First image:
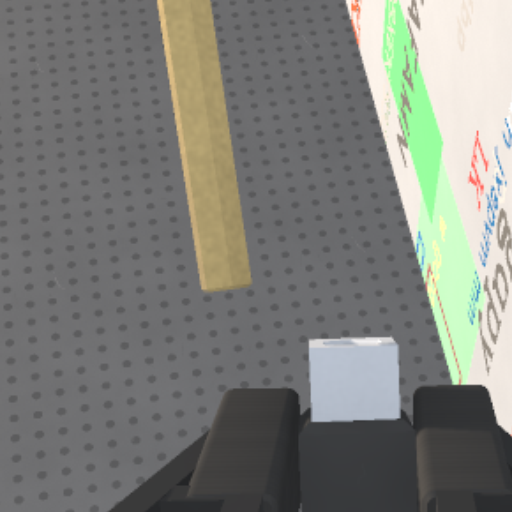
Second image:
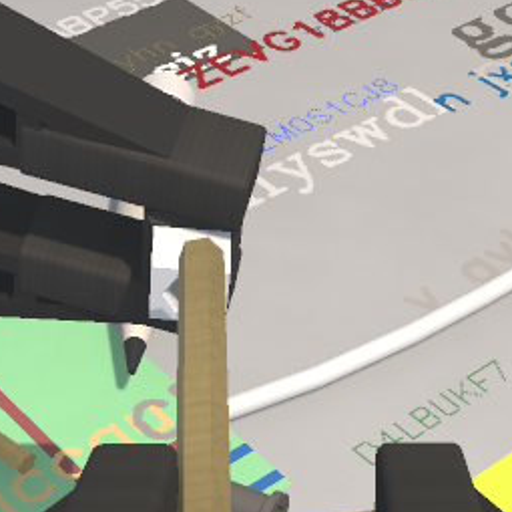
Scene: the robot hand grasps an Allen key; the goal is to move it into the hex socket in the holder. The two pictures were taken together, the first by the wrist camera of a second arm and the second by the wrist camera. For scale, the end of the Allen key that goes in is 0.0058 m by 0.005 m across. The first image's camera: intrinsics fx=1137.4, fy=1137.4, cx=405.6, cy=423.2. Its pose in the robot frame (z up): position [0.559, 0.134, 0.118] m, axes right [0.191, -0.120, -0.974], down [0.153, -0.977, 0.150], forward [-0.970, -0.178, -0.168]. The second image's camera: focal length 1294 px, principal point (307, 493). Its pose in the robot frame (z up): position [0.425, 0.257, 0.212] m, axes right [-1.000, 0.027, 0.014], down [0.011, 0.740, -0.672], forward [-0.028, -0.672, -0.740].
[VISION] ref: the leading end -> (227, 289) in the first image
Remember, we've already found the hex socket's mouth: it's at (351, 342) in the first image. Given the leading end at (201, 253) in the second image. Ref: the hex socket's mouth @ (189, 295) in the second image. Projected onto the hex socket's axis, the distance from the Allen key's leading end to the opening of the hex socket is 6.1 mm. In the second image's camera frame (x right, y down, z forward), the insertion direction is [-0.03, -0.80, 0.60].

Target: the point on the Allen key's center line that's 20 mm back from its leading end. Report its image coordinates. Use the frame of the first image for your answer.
(198, 102)
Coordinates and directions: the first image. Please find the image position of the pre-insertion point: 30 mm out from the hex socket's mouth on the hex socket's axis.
(341, 58)
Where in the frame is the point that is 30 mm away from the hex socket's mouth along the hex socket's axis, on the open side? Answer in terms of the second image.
(181, 473)
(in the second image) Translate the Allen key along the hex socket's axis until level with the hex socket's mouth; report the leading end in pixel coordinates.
(202, 220)
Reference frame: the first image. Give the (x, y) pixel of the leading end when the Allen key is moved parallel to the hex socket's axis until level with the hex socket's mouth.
(230, 345)
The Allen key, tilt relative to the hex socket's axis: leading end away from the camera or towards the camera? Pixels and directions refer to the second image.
away
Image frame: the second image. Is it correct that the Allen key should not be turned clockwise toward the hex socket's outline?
No
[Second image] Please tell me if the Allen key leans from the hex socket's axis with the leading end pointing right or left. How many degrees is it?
1.5° left
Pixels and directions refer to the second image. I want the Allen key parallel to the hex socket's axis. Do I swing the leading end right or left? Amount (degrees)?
1.5° right
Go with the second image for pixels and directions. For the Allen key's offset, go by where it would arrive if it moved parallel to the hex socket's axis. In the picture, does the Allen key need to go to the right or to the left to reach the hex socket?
It needs to go to the left.
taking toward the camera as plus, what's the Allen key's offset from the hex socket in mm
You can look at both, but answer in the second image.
+13.3 mm
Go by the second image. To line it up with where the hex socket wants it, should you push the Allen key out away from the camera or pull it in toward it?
Push out
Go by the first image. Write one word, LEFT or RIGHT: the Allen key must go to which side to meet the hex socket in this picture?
RIGHT
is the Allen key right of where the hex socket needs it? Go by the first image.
no
